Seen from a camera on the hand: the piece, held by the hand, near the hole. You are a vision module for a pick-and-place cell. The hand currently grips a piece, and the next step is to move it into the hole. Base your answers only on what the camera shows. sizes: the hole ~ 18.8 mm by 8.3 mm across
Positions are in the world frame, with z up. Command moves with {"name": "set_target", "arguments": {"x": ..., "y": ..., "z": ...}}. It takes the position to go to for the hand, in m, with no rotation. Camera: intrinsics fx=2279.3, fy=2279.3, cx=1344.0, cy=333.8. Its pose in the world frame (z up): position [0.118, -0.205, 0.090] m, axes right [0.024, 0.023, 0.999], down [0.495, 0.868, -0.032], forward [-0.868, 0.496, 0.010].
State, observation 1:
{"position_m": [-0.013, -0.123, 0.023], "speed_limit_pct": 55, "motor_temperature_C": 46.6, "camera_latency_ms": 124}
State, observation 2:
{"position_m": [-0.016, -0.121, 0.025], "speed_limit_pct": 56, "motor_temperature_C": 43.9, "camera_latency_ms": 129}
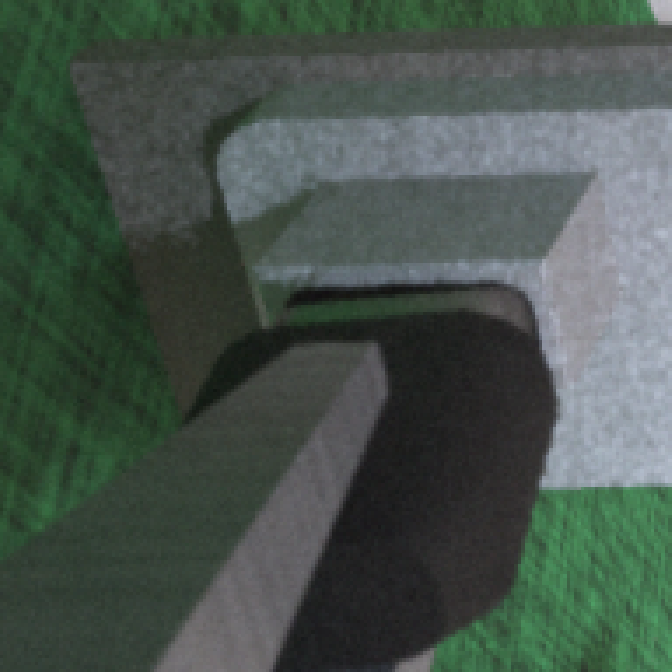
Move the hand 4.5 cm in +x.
{"name": "set_target", "arguments": {"x": 0.029, "y": -0.121, "z": 0.025}}
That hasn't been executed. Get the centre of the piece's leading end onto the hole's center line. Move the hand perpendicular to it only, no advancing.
{"name": "set_target", "arguments": {"x": -0.016, "y": -0.121, "z": 0.025}}
